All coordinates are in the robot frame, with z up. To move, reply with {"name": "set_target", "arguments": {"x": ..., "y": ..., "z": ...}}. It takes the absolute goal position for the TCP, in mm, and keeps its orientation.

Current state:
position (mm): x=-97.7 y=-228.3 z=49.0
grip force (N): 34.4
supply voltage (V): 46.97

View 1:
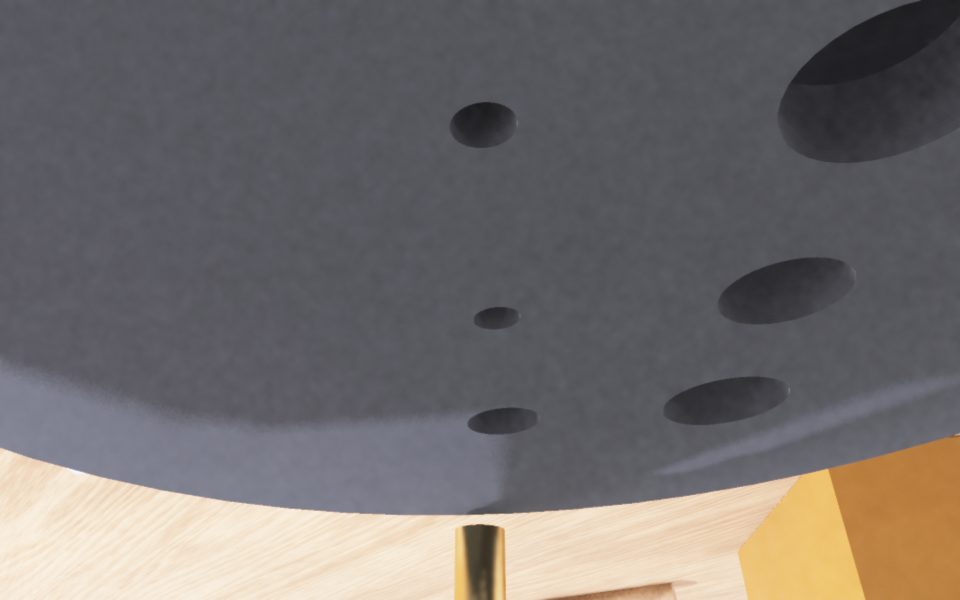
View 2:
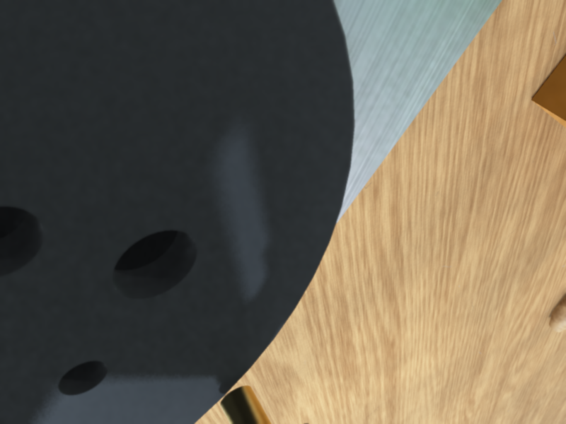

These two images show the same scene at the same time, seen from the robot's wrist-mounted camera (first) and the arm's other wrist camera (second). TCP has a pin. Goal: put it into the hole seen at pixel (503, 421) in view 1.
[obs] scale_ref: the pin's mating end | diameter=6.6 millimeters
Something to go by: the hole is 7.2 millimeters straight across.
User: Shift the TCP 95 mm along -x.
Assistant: {"name": "set_target", "arguments": {"x": -192.7, "y": -228.3, "z": 49.0}}
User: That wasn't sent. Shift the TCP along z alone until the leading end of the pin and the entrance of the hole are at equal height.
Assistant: {"name": "set_target", "arguments": {"x": -97.7, "y": -228.3, "z": 46.8}}
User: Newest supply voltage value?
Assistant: 46.97 V
